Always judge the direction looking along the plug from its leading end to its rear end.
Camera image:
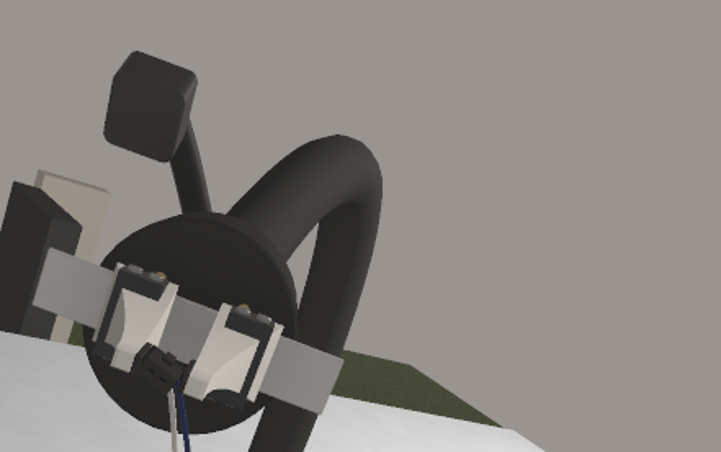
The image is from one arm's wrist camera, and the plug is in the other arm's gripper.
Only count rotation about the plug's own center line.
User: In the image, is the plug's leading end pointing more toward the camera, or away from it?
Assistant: toward

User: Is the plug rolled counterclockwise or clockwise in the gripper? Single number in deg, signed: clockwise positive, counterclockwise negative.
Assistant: +18

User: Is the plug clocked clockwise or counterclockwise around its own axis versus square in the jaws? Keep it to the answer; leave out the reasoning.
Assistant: clockwise
